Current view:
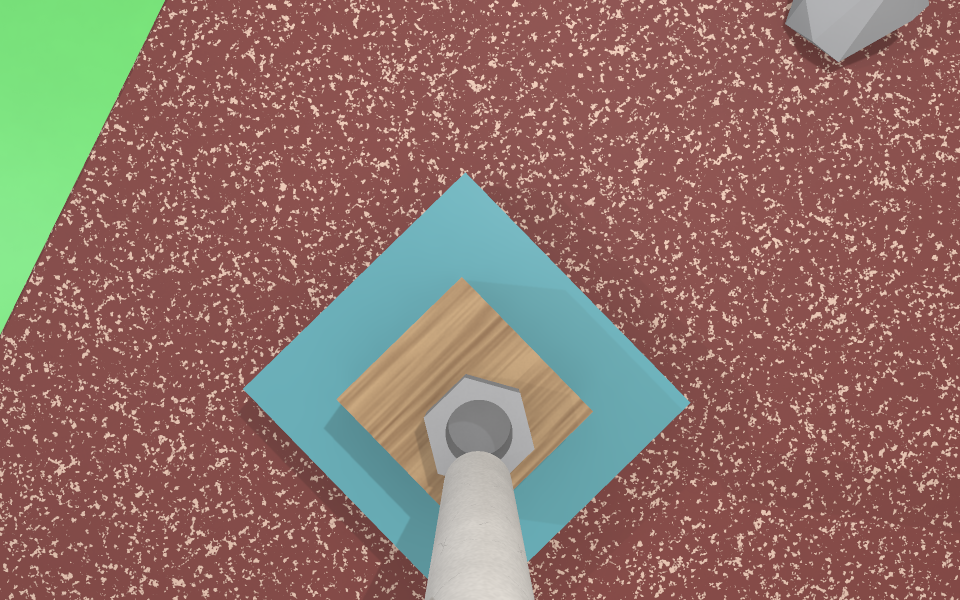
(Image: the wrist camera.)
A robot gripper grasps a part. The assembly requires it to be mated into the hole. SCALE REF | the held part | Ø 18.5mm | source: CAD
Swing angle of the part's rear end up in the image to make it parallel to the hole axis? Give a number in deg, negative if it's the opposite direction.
1
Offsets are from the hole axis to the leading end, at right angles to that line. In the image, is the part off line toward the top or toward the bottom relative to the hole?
Toward the bottom
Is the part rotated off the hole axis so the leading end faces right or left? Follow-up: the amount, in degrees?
1° left
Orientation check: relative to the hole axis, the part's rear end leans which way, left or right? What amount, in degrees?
1° right
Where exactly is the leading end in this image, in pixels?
(477, 485)
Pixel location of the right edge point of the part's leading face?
(511, 484)
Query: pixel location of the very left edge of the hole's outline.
(445, 433)
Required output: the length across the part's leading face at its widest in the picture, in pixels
68
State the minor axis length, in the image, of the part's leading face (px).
67
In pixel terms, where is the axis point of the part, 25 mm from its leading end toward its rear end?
(478, 512)
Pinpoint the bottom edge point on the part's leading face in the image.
(477, 518)
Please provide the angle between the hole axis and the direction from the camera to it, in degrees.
10
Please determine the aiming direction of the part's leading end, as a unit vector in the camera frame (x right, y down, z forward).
[-0.01, -0.01, 1.00]
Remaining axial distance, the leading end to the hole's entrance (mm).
Can't tell exactly from nearly end-on: roughly 4 to 26 mm. A side view would settle it.
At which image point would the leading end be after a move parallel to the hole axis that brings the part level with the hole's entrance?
(478, 476)
